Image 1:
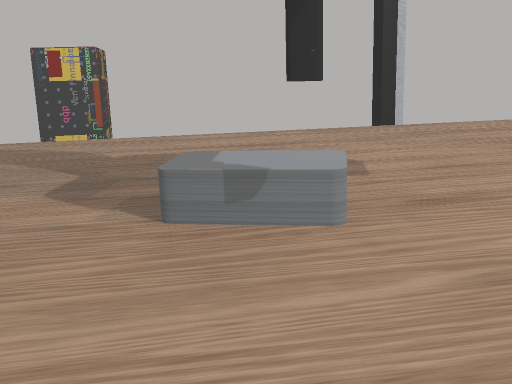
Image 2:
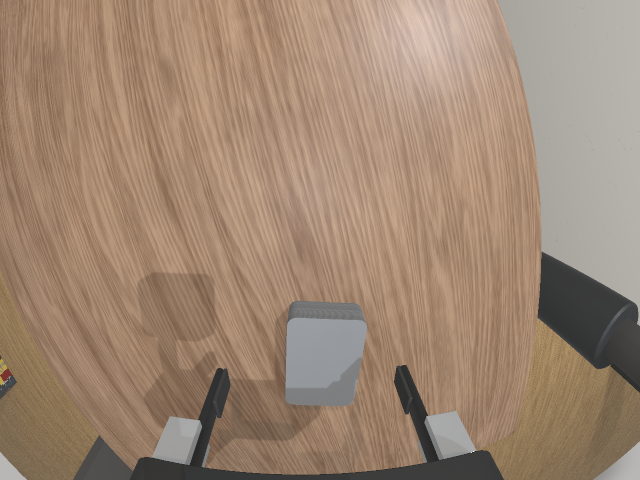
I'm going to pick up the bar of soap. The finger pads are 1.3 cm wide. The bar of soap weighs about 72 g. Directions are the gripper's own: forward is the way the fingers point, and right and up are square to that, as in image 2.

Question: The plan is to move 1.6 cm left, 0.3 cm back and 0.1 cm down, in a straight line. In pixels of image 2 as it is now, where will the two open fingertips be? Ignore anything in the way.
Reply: [201, 379] and [367, 380]

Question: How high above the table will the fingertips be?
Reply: 6.0 cm

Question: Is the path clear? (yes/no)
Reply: yes

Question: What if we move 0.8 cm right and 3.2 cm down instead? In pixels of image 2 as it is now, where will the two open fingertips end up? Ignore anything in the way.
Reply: [250, 414] and [400, 409]

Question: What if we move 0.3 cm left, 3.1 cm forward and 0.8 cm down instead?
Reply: [236, 355] and [377, 353]

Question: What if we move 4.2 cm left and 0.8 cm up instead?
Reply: [159, 360] and [320, 367]

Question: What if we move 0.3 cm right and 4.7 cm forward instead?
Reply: [247, 332] and [382, 330]

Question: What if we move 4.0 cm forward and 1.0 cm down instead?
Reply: [243, 349] and [379, 347]

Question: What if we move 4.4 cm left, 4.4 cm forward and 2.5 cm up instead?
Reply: [176, 300] and [314, 302]

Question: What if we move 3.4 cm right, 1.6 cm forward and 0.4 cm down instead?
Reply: [290, 366] and [438, 357]
